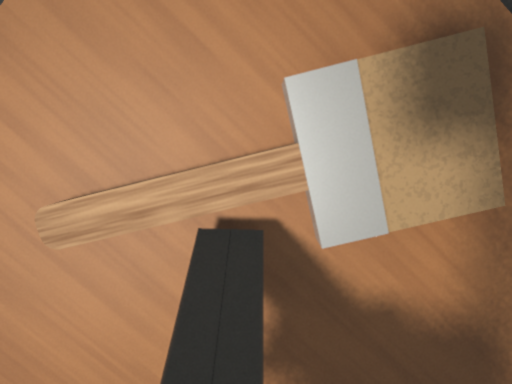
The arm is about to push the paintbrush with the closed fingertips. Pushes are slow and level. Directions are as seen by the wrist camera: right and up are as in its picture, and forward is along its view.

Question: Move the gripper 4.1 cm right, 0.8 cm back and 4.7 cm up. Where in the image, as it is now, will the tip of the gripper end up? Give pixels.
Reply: (339, 118)

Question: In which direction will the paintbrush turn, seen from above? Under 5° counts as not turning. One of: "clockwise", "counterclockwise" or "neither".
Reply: clockwise

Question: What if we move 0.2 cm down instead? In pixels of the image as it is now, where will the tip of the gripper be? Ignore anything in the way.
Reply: (231, 244)

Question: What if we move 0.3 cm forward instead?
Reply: (232, 238)

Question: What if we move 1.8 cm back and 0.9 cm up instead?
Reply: (227, 221)

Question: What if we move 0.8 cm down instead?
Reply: (231, 261)
